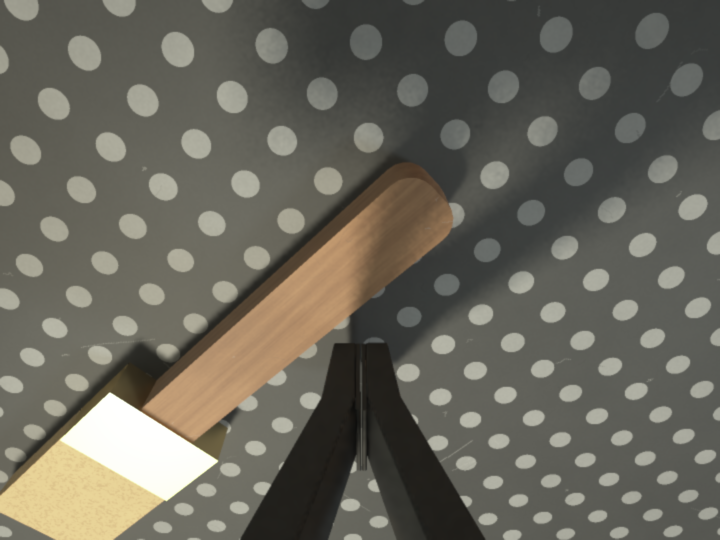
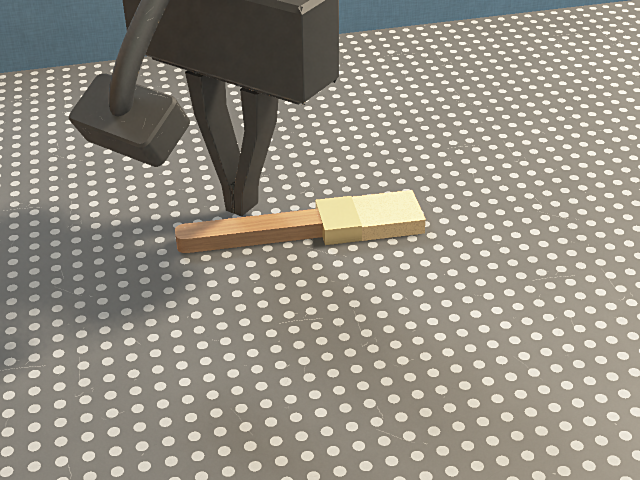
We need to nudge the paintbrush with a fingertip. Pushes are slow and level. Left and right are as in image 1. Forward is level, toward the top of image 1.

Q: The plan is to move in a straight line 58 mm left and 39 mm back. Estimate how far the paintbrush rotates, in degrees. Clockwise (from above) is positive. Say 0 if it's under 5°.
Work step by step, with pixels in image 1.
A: The push goes from [360, 372] to [175, 469].
In image 1, it goes mostly left.
The center of mass is at [177, 408]. Projected to the push's height, it's at [174, 415].
The push's line passes below the center of mass.
Pushing left, below the center of mass, turns it clockwise.
Answer: 8
